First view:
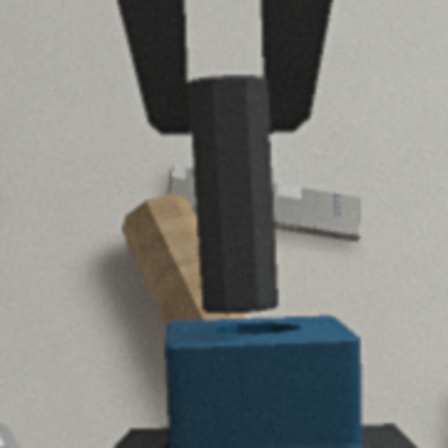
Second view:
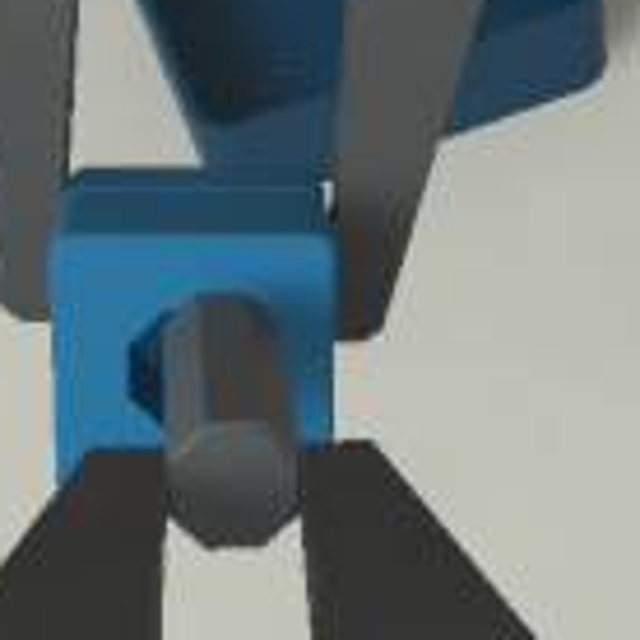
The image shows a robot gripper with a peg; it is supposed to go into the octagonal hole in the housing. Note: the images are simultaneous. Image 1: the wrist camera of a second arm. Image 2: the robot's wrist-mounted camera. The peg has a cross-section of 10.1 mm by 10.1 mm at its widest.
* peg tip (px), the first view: (240, 309)
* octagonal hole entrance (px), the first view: (257, 328)
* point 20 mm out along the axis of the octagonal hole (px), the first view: (253, 181)
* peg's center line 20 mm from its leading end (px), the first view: (231, 157)
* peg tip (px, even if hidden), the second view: (222, 344)
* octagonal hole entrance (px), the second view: (193, 371)
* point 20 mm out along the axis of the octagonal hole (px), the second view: (191, 462)
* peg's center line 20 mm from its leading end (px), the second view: (229, 434)
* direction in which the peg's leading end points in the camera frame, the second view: [-0.07, -0.32, 0.94]
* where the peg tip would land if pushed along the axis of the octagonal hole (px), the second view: (221, 332)
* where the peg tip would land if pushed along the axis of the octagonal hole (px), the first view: (240, 332)
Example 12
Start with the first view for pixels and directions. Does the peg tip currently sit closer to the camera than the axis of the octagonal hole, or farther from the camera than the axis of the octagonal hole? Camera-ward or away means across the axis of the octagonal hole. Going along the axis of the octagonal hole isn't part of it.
closer
